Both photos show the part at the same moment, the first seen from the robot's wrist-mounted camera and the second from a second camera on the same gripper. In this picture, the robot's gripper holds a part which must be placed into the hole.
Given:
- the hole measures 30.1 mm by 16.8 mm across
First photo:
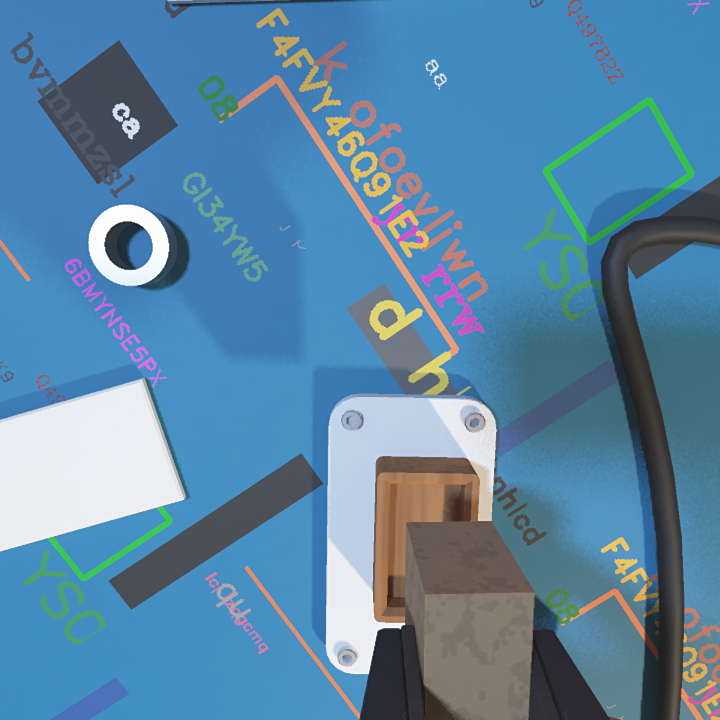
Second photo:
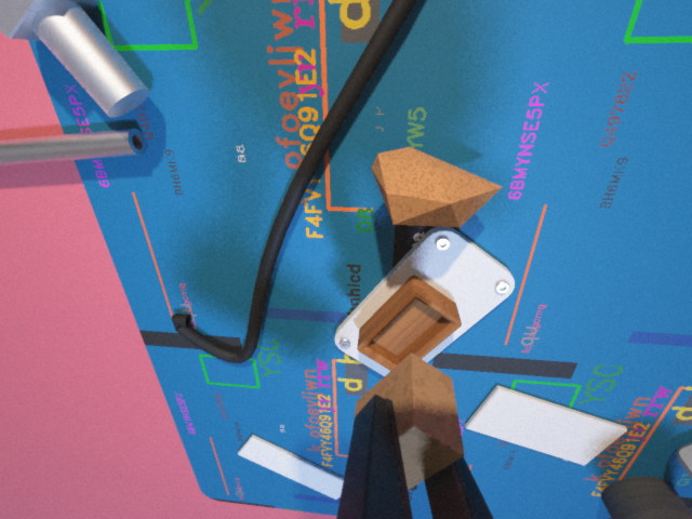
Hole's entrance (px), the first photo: (425, 549)
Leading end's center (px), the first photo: (447, 595)
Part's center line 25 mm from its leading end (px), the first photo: (477, 686)
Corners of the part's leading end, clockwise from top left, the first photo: (405, 521), (491, 520), (486, 665), (404, 667)
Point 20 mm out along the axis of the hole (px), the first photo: (437, 597)
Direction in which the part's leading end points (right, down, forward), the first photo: [-0.04, -0.15, 0.99]
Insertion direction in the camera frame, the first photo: [-0.01, -0.15, 0.99]
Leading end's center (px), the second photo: (401, 389)
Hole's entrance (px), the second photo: (407, 337)
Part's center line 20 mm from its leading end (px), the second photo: (402, 448)
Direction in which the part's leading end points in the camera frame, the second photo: [0.14, -0.47, 0.87]
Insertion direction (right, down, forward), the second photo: [0.11, -0.48, 0.87]
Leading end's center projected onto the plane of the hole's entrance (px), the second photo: (400, 339)
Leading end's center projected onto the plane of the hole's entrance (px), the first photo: (431, 538)
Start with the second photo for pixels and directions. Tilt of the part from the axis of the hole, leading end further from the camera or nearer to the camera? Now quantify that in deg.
Further, 1.0°
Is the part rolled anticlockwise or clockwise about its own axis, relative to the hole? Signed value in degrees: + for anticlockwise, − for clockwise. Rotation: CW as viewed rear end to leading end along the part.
1.2
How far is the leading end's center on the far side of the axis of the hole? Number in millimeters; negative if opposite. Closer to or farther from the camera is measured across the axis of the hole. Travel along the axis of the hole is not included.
1.3
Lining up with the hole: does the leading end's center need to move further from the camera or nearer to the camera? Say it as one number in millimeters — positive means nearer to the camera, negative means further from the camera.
1.3
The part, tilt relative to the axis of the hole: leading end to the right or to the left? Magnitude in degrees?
Right, 1.4°
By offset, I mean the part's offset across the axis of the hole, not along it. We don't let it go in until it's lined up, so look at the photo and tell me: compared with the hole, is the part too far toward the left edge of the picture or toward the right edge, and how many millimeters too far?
Toward the left edge, 2.7 mm
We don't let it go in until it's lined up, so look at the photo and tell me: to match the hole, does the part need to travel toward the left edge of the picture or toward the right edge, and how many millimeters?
Toward the right edge, 2.7 mm
